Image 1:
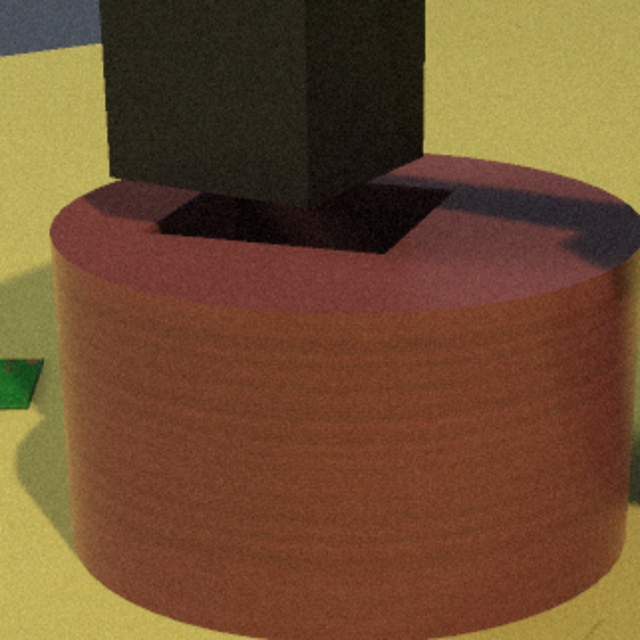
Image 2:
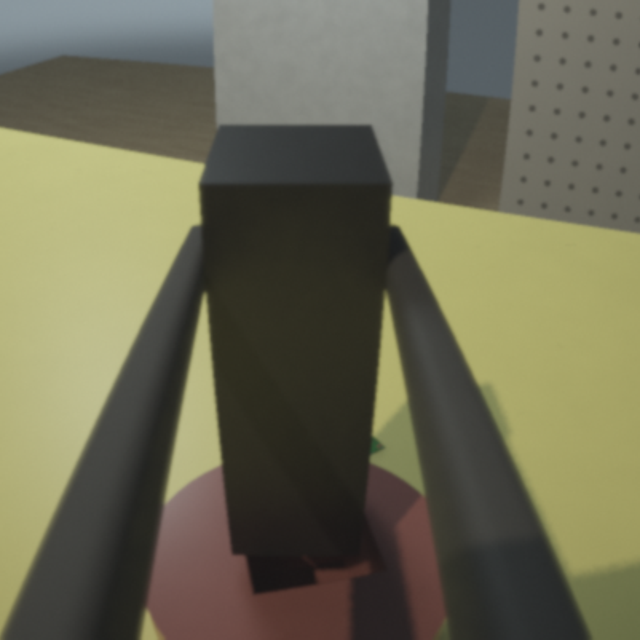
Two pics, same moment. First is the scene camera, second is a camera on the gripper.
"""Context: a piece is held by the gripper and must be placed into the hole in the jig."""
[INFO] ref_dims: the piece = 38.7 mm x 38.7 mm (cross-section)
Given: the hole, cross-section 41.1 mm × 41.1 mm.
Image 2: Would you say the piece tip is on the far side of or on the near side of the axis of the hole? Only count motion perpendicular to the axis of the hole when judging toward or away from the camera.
far side
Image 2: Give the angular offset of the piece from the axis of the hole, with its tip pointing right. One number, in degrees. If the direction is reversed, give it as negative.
0.0
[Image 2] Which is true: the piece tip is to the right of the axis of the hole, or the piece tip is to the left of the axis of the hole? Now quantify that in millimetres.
left, 3.5 mm
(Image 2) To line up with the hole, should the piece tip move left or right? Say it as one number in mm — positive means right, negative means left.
3.5
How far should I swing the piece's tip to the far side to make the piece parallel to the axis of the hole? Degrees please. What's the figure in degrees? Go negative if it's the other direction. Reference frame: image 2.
0.0
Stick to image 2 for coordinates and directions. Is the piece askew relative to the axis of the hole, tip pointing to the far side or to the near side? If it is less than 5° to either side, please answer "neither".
neither
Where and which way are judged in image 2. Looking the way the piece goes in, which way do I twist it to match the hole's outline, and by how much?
Counterclockwise, 12.0°
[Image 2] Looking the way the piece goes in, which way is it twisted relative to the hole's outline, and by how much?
Clockwise, 12.0°
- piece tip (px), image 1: (269,167)
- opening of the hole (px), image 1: (304,210)
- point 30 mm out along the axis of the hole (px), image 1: (301,29)
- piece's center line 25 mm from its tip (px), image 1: (265,13)
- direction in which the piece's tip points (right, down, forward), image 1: [0.00, 0.87, 0.49]
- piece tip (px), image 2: (295,509)
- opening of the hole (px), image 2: (306,533)
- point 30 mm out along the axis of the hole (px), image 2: (307,475)
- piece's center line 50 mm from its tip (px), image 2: (295,399)
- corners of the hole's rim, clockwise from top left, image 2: (234,496), (350,479), (385,569), (254,593)
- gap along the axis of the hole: 7.6 mm
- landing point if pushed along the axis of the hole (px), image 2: (295,522)
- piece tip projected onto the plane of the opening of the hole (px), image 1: (270,211)
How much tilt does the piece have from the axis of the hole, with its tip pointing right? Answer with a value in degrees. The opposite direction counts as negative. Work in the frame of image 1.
0.0
